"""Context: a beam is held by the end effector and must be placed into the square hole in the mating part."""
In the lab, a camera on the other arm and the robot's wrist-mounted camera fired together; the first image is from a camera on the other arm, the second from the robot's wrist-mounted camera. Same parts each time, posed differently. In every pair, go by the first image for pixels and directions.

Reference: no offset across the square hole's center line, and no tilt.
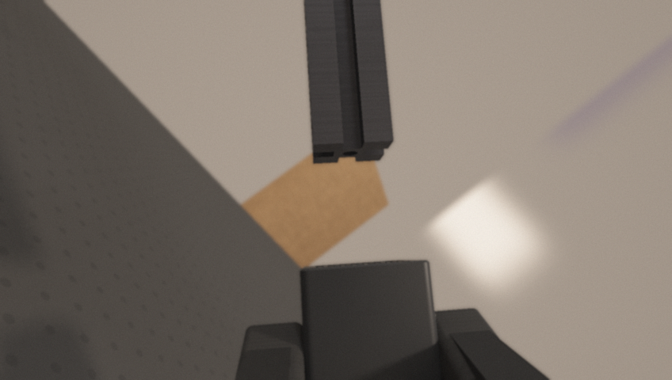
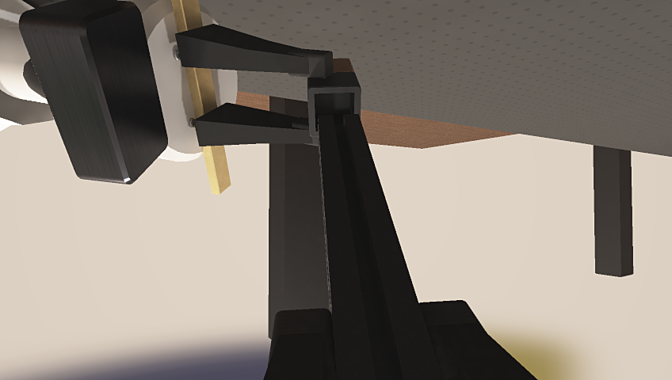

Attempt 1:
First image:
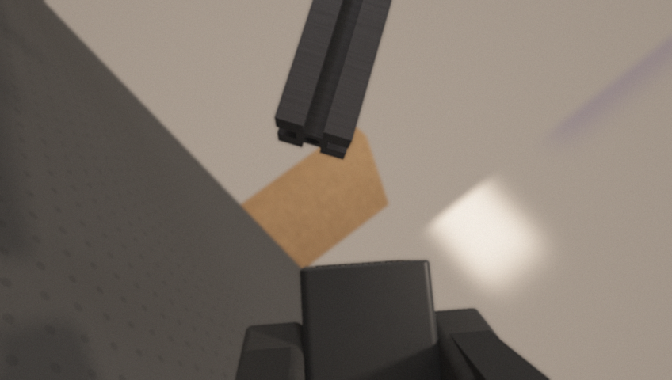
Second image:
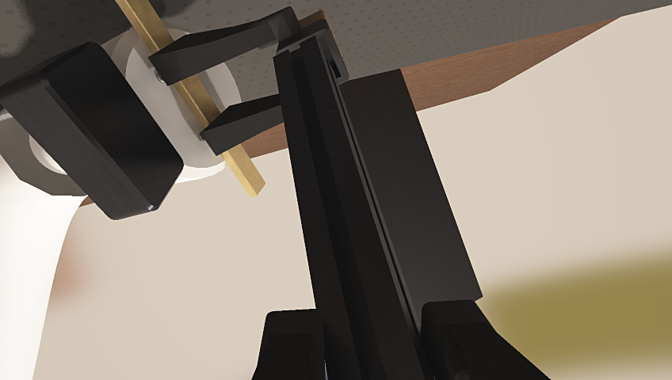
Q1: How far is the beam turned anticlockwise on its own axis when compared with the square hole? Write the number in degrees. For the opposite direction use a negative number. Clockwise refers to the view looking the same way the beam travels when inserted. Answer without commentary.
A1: 2
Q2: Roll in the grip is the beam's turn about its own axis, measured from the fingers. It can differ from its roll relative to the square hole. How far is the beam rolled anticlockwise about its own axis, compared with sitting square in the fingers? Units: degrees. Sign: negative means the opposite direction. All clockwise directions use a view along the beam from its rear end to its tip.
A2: 24
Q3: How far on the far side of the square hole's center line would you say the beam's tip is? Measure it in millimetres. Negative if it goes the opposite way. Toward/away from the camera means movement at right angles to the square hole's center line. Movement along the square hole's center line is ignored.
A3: -0.6
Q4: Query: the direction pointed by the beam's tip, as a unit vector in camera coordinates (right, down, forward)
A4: [-0.27, 0.95, -0.18]
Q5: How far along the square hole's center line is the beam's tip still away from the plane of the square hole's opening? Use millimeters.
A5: 25.1 mm
